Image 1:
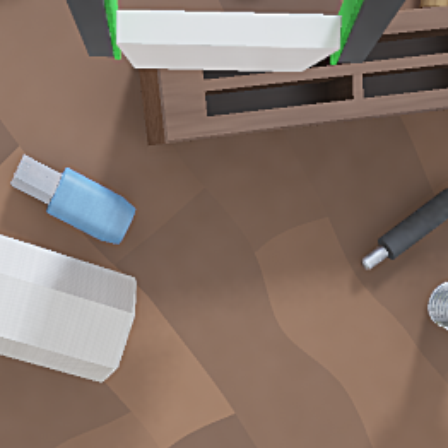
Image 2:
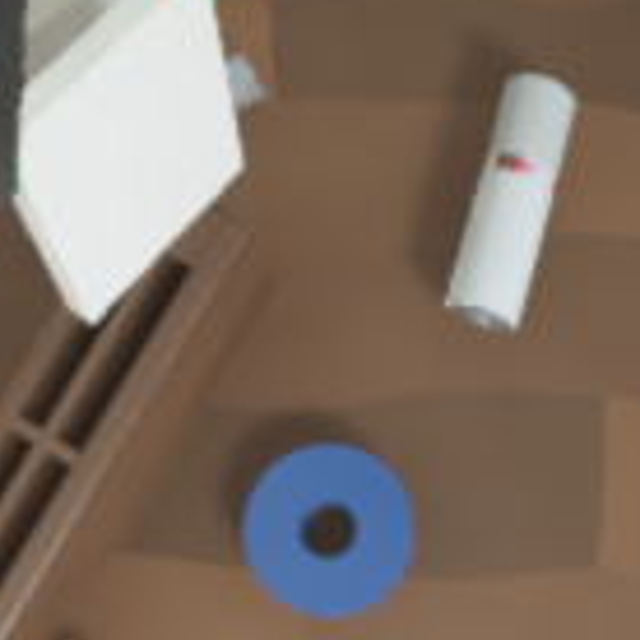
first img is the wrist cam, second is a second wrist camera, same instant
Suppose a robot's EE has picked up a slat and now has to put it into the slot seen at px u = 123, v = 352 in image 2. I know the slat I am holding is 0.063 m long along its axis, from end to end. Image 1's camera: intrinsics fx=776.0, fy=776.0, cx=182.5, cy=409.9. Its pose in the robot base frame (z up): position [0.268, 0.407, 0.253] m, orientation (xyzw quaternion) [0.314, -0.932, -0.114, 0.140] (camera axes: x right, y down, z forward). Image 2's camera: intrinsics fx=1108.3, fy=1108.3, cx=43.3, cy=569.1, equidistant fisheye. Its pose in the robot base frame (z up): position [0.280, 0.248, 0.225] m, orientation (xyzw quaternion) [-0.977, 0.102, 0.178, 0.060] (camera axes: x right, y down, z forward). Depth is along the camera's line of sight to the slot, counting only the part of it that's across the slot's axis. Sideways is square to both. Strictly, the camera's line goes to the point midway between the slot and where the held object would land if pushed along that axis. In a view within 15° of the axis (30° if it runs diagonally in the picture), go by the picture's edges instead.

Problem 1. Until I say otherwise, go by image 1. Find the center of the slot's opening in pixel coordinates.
(278, 58)
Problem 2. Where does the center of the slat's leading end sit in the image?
(218, 57)
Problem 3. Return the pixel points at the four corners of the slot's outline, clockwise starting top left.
(201, 53), (351, 37), (352, 63), (203, 79)
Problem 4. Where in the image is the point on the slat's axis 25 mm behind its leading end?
(221, 48)
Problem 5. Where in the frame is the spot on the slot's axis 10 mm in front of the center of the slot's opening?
(287, 54)
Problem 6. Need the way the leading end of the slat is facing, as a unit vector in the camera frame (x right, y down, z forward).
[0.01, -0.33, 0.94]
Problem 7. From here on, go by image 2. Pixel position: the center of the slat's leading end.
(157, 235)
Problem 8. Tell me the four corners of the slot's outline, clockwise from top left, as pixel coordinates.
(166, 252), (193, 266), (80, 454), (54, 437)
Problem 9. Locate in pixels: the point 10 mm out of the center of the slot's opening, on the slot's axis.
(110, 340)
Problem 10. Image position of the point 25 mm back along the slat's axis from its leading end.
(136, 169)
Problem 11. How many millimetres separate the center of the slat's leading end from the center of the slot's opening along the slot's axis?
18.4 mm
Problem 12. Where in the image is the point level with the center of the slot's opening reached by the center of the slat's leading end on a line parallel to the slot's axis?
(179, 263)
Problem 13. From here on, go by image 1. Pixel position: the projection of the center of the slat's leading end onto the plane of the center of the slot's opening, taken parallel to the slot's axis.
(204, 64)
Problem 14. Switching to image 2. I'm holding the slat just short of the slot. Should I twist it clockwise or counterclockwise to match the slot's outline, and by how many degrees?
Counterclockwise, 8 degrees.
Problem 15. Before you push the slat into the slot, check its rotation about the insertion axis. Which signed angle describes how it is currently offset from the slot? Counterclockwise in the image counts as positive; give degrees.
-8°
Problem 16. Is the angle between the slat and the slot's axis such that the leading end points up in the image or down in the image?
Down
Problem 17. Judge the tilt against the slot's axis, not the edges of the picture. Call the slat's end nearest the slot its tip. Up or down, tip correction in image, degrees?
Up 10°
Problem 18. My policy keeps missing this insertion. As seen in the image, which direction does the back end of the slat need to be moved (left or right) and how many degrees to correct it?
Left, 6 degrees
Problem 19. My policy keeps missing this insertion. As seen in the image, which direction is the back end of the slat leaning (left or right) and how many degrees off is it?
Right, 6 degrees
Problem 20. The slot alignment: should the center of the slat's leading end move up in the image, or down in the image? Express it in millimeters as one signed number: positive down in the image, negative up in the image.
+20.0
